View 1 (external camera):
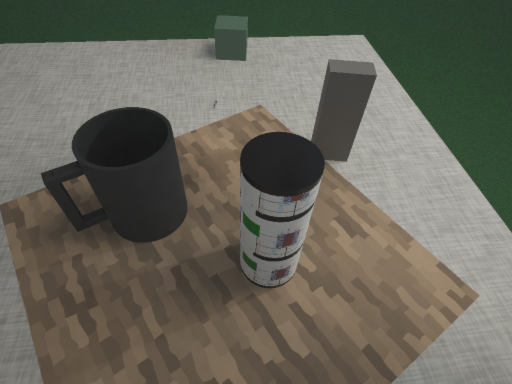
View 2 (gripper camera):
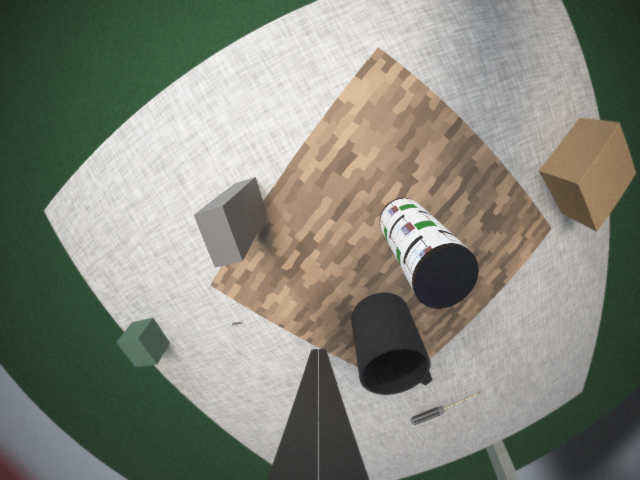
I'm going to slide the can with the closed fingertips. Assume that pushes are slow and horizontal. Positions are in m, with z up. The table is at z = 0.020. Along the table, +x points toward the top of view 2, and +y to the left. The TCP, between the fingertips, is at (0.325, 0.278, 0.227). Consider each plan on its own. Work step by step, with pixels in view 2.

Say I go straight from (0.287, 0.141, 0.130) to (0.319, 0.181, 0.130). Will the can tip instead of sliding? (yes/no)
Center of mass: (420, 243)
Path: (472, 296) to (439, 266)
The push is 0.110 m up, and the edge of the base is 0.026 m past the center of mass.
Tipping takes table friction over about 0.2, and most tables have more.
Answer: yes

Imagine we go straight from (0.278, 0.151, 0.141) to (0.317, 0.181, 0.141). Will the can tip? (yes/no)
Center of mass: (420, 243)
Path: (465, 312) to (443, 274)
The push is 0.121 m up, and the edge of the base is 0.026 m past the center of mass.
Tipping takes table friction over about 0.2, and most tables have more.
Answer: yes
